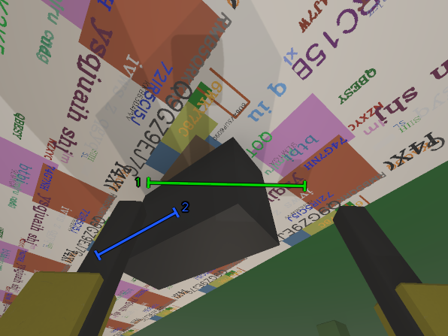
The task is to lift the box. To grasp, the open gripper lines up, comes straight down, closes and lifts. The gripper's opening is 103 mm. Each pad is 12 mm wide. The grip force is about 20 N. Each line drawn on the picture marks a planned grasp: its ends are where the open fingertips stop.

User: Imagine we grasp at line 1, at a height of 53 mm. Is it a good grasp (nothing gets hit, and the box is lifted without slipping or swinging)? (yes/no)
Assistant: no
